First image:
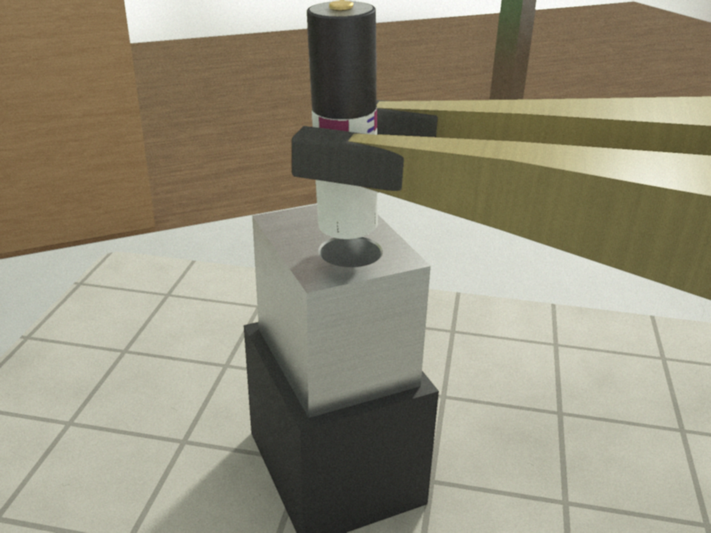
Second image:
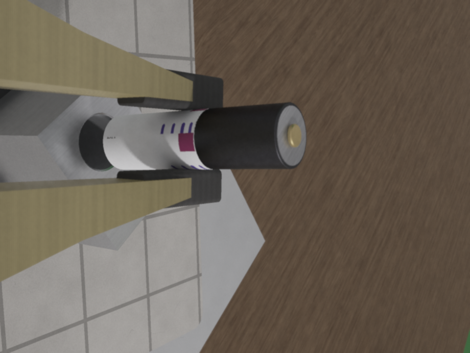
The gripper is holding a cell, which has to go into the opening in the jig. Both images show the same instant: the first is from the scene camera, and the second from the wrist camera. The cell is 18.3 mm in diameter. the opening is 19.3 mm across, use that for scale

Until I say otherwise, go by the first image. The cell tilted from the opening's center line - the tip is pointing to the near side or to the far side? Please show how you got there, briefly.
If it were straight, the cell would be seen about 62° from end-on
It's seen about 60° from end-on
Its tail end leans 62 - 60 = 2° to the near side, so its tip points to the far side
Answer: Far side
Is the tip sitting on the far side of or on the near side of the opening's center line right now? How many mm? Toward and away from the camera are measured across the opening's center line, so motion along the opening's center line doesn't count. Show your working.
The first image: tip at [348, 224], opening at [350, 250]
The second image: tip at [122, 142], opening at [102, 142]
Let g be the gap along the axis, d the offset away from the first image's camera, and s the offset to the right in the first image
s ≈ -0.9 mm
In the first image it looks 8.0 mm out along the axis: 0.87 g + 0.49 d = 8.0
In the second image it looks 0.0 mm across the axis (down is positive): 0.96 d + 0.27 s = 0.0
Solving: g = 9.1 mm, d = 0.3 mm
Answer: Far side, 0.3 mm
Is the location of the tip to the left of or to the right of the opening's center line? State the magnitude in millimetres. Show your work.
Tip at [348, 224], opening at [350, 250]
Gap along the axis ≈ 9.1 mm
Pushed straight in, it lands at [347, 250]
Its miss has a component of 3.0 px left
Scale that way ≈ 3.17 px/mm
Offset = 3.0 / 3.17 = 0.9 mm
Answer: Left, 0.9 mm
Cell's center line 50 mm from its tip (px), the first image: [342, 64]
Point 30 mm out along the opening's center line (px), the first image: [352, 162]
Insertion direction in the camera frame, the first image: [-0.02, 0.86, 0.51]
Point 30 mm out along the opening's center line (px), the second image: [166, 143]
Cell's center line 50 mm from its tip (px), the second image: [246, 137]
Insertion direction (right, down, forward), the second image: [-0.81, -0.05, 0.58]
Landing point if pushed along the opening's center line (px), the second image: [104, 142]
